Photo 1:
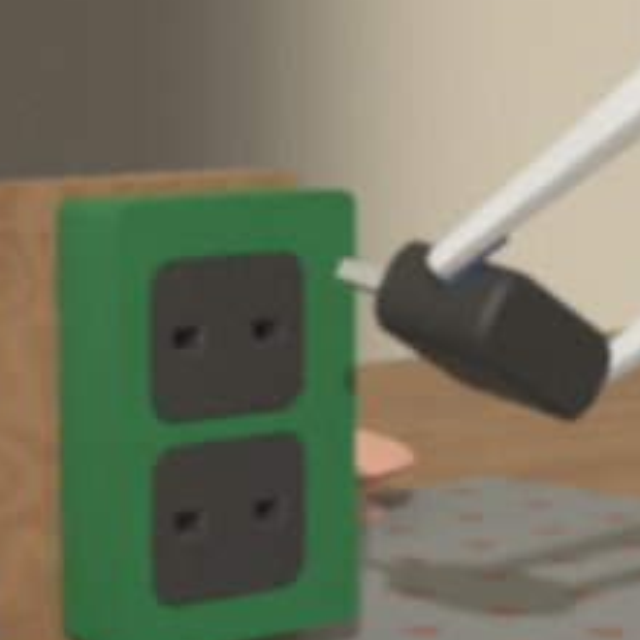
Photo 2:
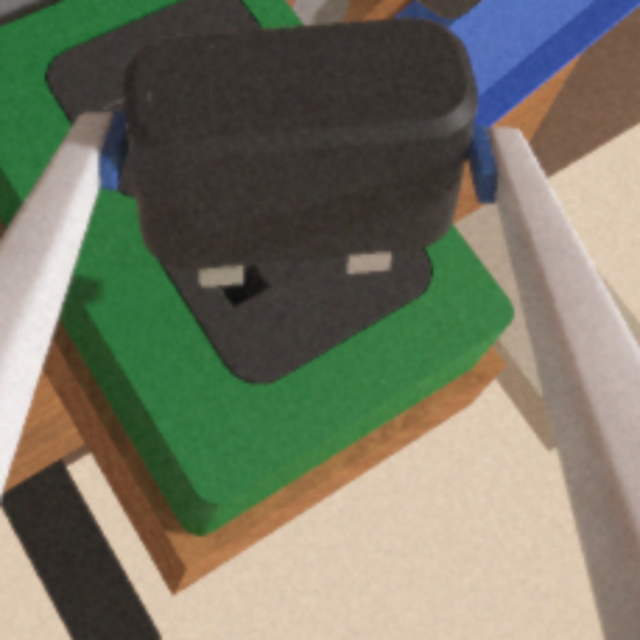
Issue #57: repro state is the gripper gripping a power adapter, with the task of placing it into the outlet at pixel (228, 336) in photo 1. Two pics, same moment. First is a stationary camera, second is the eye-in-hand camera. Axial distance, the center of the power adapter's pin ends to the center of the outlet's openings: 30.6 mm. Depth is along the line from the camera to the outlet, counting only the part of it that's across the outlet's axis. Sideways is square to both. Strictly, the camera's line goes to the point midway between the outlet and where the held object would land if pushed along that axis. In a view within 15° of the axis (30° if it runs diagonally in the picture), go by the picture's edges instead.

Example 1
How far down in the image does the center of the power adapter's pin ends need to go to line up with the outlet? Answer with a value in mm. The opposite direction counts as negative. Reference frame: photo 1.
12

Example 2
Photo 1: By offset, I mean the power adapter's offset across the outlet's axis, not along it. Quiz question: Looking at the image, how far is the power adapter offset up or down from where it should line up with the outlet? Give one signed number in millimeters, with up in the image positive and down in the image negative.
+12 mm

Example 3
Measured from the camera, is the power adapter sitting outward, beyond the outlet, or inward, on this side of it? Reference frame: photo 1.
Outward

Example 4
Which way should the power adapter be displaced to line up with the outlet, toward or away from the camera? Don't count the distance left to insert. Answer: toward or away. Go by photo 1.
toward

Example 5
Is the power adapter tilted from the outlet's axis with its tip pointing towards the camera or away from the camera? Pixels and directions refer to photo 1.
towards

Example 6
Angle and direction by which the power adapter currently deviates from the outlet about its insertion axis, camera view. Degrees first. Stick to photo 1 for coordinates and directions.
28° clockwise

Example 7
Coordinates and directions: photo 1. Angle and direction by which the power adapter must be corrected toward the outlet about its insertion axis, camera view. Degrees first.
28° counterclockwise

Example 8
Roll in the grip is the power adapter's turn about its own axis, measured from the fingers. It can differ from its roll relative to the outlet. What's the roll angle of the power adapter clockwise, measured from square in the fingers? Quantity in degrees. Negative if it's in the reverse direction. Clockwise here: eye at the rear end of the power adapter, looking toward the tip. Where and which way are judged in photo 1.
-9
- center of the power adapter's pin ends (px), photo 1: (376, 293)
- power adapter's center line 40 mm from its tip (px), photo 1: (526, 342)
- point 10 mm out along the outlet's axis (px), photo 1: (259, 340)
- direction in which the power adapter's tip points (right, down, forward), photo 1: [-0.63, -0.26, 0.73]
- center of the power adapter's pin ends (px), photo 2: (293, 268)
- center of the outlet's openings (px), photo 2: (294, 255)
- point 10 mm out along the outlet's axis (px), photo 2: (305, 231)
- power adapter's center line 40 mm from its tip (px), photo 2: (299, 107)
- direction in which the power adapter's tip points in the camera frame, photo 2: [0.00, 0.63, 0.78]
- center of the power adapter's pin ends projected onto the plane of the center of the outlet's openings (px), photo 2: (261, 342)
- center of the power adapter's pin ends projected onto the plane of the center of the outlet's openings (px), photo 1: (278, 283)
